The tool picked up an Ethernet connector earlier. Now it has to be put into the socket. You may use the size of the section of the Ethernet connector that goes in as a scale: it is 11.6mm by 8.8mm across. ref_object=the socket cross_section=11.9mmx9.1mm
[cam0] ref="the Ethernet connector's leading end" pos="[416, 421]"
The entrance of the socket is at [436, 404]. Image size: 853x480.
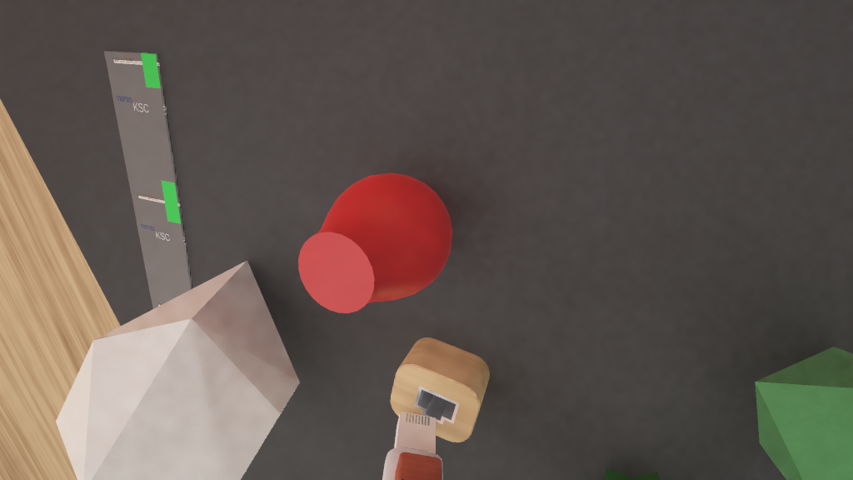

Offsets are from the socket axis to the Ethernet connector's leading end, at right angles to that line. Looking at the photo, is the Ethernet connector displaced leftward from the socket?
Yes
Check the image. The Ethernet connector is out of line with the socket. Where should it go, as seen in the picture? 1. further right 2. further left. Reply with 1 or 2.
1
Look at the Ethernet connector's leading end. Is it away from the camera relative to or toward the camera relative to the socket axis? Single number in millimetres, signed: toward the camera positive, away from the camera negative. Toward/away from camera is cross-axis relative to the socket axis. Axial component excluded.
-6.7
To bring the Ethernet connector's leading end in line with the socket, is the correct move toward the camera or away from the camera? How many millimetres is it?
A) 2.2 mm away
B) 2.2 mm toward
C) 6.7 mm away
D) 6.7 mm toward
D
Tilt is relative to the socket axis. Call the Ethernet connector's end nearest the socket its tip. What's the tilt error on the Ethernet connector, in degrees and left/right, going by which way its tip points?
17.8° left
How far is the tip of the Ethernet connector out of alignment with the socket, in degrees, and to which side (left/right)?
17.8 degrees, left
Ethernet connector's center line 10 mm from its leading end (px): [414, 448]
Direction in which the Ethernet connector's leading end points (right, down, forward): [0.02, -0.35, 0.94]
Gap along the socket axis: 4.1 mm
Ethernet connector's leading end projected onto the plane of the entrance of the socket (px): [420, 413]
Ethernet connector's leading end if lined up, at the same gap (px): [432, 413]
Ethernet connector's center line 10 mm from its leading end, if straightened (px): [404, 445]
